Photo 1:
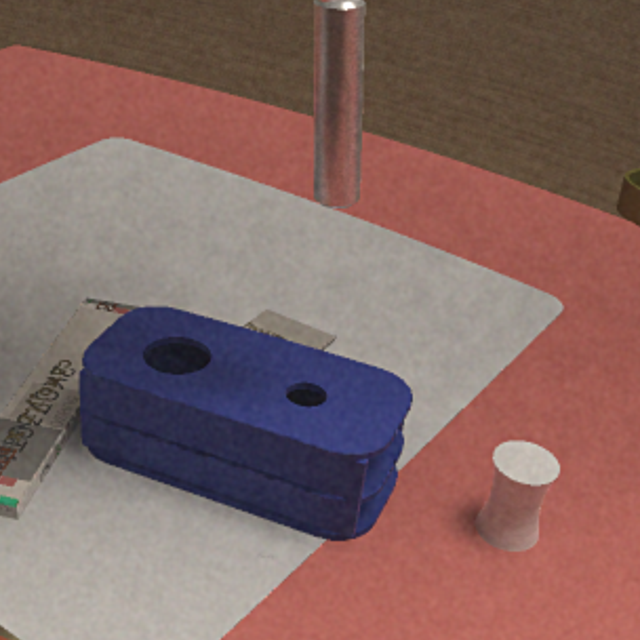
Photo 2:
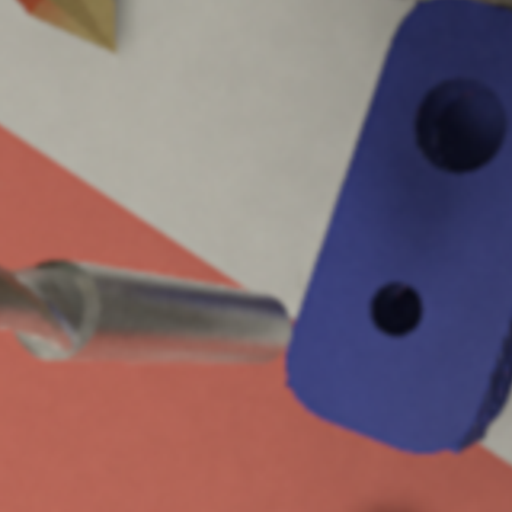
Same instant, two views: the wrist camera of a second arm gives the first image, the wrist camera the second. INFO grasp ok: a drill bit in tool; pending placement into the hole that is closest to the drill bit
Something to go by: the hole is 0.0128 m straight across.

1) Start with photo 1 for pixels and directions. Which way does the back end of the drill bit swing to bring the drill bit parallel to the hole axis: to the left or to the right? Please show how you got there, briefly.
Leading end at (336, 200)
50 mm back along its center line: (339, 22)
If it were straight, that would be at (353, 20)
The difference has a component of 14.7 px to the left
At about 4.11 px/mm, that's 14.7 / 4.11 = 3.6 mm
Its back end leans asin(3.6 / 50) = 4° that way, so its leading end points to the right
So: right
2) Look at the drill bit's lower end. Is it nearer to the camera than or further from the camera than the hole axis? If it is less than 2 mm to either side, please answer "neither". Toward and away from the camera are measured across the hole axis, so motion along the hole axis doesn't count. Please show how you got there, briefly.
Photo 1: leading end at (336, 200), hole at (306, 394)
Photo 2: leading end at (260, 328), hole at (396, 309)
Let g be the gap along the axis, d the offset away from photo 1's camera, and s the offset to the right in photo 1
s ≈ 2.5 mm
In photo 1 it looks 52.6 mm out along the axis: 0.82 g + 0.57 d = 52.6
In photo 2 it looks 22.8 mm out along the axis: 0.3 g - 0.95 d + 0.08 s = 22.8
Solving: g = 66.2 mm, d = -2.9 mm
So: nearer
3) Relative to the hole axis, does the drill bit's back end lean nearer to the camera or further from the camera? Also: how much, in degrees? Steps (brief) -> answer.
Leading end at (336, 200)
50 mm back along its center line: (339, 22)
If it were straight, that would be at (353, 20)
The difference has a component of 2.2 px nearer to the camera
At about 1.01 px/mm, that's 2.2 / 1.01 = 2.2 mm
Its back end leans asin(2.2 / 50) = 3° that way, so its leading end points further from the camera
So: nearer, 3 deg
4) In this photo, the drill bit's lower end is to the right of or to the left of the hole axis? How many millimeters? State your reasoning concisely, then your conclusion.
Leading end at (336, 200), hole at (306, 394)
Gap along the axis ≈ 66.4 mm
Pushed straight in, it lands at (313, 401)
Its miss has a component of 8.3 px to the right
Scale that way ≈ 3.31 px/mm
Offset = 8.3 / 3.31 = 2.5 mm
So: right, 2.5 mm
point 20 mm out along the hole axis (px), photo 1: (312, 338)
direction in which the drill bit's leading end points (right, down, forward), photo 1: [0.06, 0.71, 0.70]
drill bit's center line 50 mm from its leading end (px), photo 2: (80, 311)
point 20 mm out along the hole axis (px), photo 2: (367, 310)
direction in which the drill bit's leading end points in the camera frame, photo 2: [0.20, 0.07, 0.98]
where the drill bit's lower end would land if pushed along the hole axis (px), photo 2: (382, 320)
